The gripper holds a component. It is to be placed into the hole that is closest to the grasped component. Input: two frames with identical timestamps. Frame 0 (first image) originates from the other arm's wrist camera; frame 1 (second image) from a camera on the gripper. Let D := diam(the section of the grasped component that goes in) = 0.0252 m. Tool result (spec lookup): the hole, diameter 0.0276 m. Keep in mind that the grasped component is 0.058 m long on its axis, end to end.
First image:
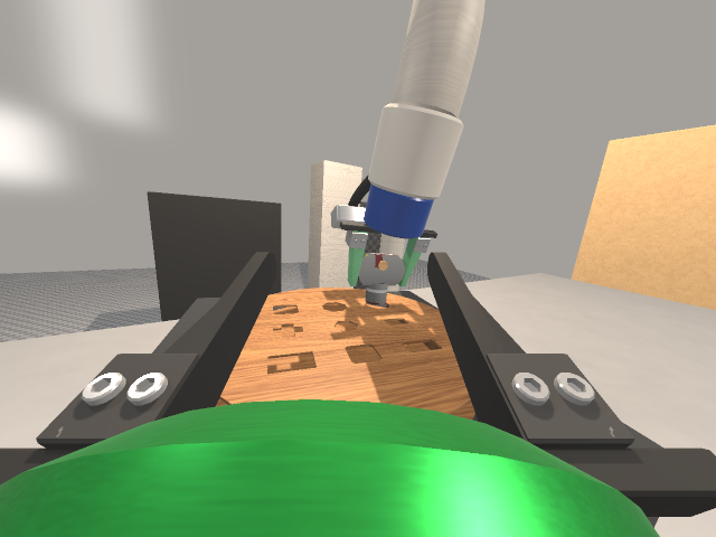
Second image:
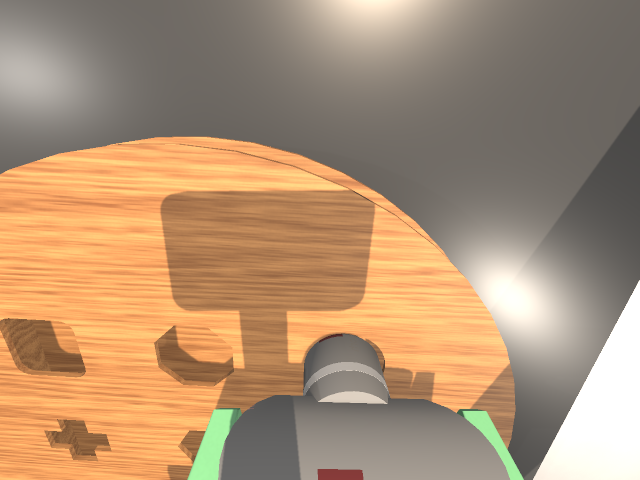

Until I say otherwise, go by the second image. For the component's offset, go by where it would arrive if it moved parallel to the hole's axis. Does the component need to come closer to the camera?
No.

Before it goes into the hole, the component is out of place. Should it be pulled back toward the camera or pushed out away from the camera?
Pushed out

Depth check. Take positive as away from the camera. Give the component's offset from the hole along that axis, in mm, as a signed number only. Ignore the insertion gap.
-3.2

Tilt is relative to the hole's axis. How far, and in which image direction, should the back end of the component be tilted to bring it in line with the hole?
2.4° to the left

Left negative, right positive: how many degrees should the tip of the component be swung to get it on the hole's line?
2.4°

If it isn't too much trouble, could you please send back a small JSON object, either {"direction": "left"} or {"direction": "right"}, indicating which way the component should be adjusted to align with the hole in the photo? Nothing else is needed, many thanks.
{"direction": "right"}

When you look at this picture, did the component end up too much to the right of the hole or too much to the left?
left

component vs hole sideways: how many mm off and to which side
1.4 mm, left

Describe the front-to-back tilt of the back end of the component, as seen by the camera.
Leaning toward the camera

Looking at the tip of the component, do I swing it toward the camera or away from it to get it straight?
Toward

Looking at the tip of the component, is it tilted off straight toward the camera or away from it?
Away
